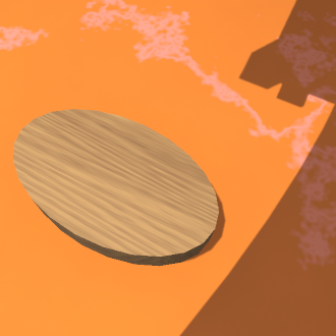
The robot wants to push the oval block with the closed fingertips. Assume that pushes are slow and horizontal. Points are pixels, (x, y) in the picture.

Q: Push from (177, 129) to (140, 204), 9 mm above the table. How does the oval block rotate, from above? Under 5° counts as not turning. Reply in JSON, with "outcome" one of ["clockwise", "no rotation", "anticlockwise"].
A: {"outcome": "clockwise"}

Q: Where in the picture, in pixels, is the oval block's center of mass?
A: (114, 184)

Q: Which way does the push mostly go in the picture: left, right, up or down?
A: down
